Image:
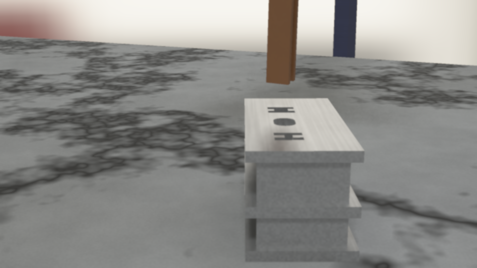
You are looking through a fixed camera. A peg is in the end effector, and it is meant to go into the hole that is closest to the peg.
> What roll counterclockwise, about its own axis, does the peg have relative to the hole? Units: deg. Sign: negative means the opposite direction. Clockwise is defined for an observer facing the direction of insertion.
-21
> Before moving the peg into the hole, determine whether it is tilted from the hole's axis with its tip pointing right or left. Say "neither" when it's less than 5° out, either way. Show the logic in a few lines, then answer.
Tip at (280, 81)
20 mm back along its center line: (282, 30)
If it were straight, that would be at (281, 29)
The difference has a component of 1.3 px right
At about 2.62 px/mm, that's 1.3 / 2.62 = 0.5 mm
Its top leans asin(0.5 / 20) = 1° that way, so its tip points left
Answer: neither
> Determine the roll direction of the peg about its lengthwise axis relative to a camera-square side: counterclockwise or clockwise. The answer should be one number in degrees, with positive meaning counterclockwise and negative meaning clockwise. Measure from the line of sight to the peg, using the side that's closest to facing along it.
-18
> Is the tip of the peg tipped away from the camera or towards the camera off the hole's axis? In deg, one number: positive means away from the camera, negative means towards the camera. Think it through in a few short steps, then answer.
If it were straight, the peg would be seen about 81° from end-on
It's seen about 76° from end-on
Its top leans 81 - 76 = 5° towards the camera, so its tip points away from the camera
Answer: 5
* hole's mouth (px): (281, 109)
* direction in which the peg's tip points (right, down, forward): [-0.01, 0.95, 0.32]
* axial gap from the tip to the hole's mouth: 10.6 mm
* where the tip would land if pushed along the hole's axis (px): (280, 107)
